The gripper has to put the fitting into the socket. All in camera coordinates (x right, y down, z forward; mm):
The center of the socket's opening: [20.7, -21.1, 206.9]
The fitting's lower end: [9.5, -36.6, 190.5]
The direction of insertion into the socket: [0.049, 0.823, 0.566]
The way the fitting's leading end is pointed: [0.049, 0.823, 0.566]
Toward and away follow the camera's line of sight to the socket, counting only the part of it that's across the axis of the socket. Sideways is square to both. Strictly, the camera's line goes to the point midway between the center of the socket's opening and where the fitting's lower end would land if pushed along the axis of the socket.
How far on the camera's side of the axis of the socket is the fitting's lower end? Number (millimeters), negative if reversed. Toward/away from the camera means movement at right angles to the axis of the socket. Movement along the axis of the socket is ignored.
5.4
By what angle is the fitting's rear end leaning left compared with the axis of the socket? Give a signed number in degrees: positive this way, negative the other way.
0
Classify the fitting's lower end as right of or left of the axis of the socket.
Left
